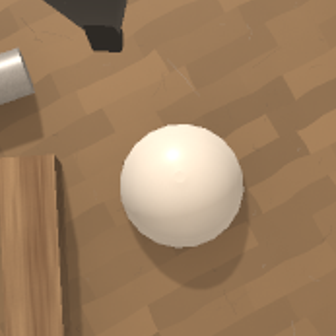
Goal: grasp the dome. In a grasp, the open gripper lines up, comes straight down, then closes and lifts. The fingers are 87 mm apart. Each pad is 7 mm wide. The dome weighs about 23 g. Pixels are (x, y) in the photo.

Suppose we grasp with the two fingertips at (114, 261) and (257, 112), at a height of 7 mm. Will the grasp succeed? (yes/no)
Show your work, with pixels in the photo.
Way in: clear.
The fingers overlap it by 20 mm from their tips.
Width at the pads: 50 mm
Once gripped, the pads press on it about 15° from head-on.
Weight: about 23 g
Center of mass: (181, 182), 2 mm horizontally from the middle of where it's gripped
The pads can hold that.
Answer: yes
